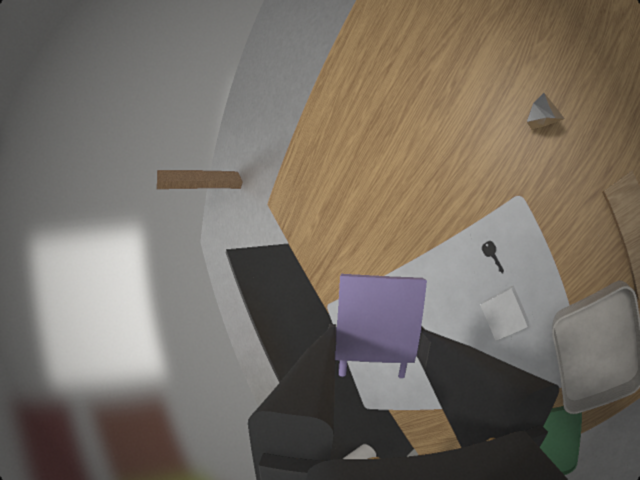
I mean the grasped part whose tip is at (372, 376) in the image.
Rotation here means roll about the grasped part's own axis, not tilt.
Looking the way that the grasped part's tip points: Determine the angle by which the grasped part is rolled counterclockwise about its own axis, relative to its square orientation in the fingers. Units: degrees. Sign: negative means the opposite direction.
-4
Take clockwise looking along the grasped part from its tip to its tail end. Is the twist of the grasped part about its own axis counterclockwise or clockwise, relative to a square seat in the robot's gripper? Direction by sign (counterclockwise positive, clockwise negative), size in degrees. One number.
4
